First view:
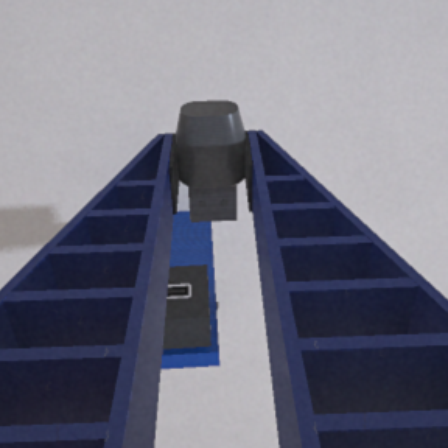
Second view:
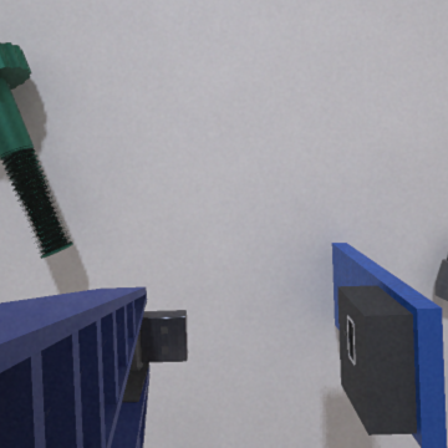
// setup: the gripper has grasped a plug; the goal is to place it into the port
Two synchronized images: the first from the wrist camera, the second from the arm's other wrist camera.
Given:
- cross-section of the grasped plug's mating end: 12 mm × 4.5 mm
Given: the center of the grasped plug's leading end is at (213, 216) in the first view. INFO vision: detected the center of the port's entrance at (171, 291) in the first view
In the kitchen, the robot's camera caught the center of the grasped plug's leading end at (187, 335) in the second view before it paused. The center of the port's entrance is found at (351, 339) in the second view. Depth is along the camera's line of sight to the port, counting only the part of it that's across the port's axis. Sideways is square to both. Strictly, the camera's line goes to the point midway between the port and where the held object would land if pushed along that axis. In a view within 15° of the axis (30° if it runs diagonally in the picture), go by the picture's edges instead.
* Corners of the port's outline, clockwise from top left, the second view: (348, 317), (353, 324), (354, 362), (349, 354)
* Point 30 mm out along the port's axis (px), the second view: (261, 342)
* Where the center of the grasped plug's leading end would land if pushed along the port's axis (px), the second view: (385, 329)
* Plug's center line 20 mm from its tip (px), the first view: (211, 148)

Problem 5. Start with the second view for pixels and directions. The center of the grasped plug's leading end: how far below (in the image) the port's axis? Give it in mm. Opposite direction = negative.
-3
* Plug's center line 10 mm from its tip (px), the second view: (149, 336)
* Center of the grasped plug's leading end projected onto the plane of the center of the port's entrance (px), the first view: (219, 353)

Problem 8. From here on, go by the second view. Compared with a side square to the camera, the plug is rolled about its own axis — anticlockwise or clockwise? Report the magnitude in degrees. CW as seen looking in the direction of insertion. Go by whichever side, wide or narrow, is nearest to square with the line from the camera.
26° clockwise
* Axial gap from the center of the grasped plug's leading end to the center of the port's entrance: 53 mm
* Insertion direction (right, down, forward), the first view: [0.03, 0.84, 0.54]
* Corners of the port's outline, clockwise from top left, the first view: (154, 287), (189, 285), (189, 295), (153, 297)

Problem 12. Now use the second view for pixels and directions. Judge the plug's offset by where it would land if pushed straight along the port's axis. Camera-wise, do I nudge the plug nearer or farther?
farther

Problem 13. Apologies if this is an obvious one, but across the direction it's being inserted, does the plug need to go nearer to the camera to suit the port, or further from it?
further

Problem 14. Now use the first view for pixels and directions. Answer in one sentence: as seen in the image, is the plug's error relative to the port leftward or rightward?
Its error is rightward.

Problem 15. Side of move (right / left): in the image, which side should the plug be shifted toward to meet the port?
Left

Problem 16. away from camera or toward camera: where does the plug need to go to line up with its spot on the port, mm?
away from camera, 29 mm

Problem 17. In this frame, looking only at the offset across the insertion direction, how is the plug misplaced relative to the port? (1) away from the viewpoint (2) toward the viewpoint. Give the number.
2
